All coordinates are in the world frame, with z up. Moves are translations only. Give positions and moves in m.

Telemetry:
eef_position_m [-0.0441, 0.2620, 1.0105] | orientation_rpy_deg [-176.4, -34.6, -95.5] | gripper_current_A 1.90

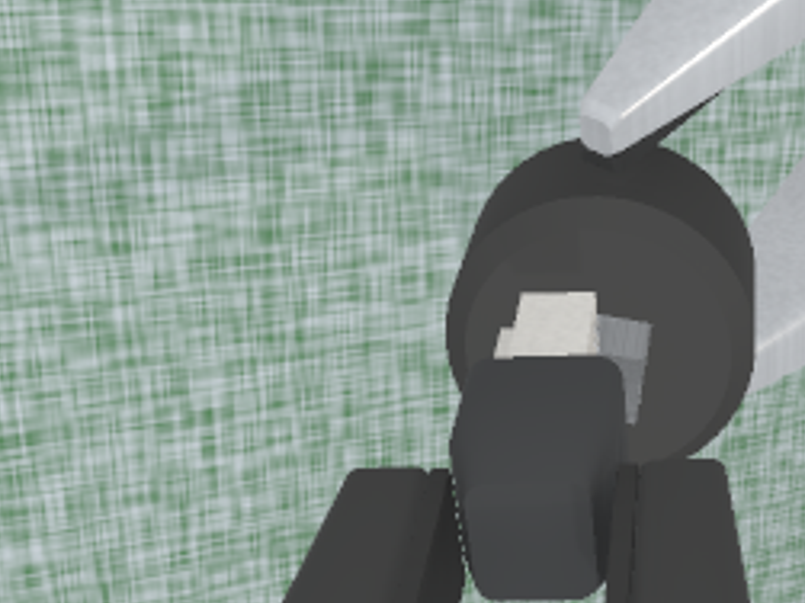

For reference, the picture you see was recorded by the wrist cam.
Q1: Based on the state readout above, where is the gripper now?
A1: [-0.0441, 0.2620, 1.0105]
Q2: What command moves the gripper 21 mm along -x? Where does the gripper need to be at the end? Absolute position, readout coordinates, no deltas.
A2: [-0.0651, 0.2620, 1.0105]
